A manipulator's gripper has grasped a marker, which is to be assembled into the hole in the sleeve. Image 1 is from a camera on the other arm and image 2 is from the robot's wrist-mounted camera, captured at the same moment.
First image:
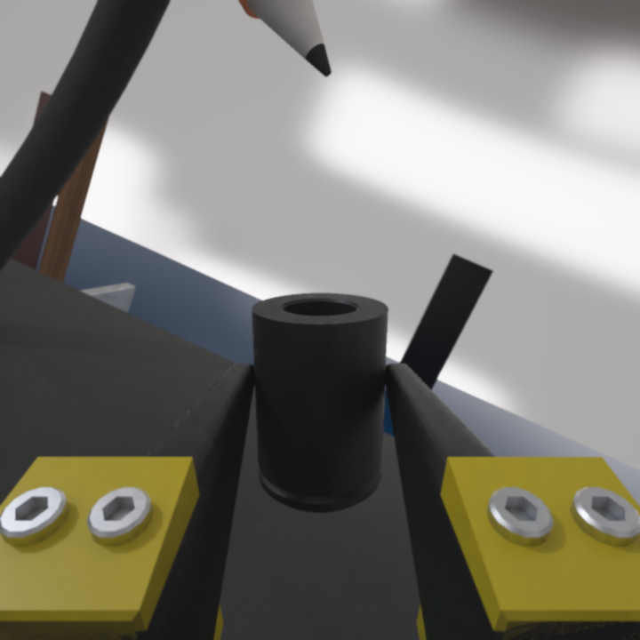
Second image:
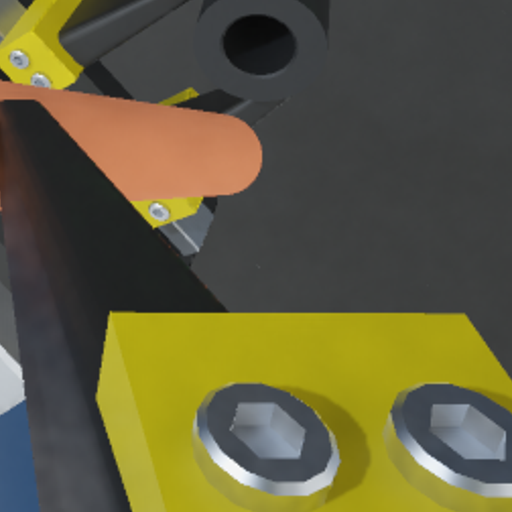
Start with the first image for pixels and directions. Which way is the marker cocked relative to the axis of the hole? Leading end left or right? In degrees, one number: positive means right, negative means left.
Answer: 32
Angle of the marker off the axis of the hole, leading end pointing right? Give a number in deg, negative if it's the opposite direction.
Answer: 32
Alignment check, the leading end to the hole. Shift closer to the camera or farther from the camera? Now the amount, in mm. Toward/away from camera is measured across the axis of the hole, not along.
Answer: closer, 0.8 mm
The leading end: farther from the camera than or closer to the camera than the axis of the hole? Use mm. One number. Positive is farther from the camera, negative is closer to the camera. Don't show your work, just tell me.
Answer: 0.8
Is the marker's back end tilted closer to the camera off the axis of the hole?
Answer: no
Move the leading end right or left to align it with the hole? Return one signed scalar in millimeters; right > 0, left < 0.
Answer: -1.5
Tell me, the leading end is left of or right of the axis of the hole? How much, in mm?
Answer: right, 1.5 mm
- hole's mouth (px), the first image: (320, 306)
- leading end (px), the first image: (328, 74)
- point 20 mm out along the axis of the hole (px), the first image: (320, 203)
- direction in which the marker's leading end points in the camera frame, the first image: [0.53, 0.85, 0.05]
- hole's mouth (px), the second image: (258, 46)
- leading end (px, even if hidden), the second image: (248, 155)
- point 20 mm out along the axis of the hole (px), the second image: (250, 91)
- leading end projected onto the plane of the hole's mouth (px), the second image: (265, 49)
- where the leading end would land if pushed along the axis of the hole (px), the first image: (327, 305)
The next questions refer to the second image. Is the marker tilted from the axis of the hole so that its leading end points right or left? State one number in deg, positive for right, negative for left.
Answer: 15
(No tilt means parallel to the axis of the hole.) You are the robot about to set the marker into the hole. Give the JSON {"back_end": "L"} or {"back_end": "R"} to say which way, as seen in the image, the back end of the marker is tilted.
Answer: {"back_end": "L"}
